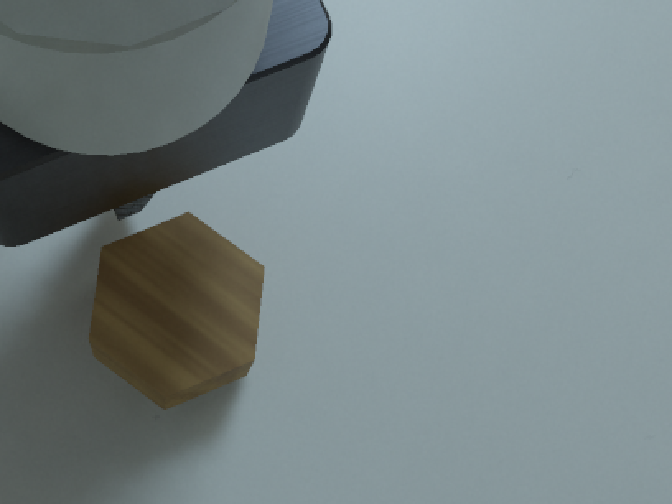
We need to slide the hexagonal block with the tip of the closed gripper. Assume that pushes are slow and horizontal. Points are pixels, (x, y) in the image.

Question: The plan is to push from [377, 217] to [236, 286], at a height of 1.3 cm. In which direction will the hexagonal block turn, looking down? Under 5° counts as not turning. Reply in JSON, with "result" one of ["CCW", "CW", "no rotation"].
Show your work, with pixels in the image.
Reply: In the image, it goes mostly left.
The center of mass is at [176, 313].
The push's line passes through the center of mass.
Pushing left, through the center of mass, slides it with almost no turn.
Answer: {"result": "no rotation"}
